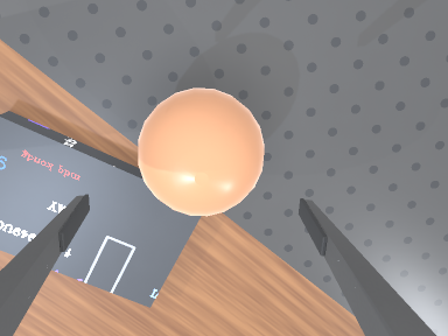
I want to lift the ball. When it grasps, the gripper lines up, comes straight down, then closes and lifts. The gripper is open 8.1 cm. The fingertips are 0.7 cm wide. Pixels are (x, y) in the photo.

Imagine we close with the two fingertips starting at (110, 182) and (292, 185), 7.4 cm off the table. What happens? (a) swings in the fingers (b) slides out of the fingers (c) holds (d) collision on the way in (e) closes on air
e
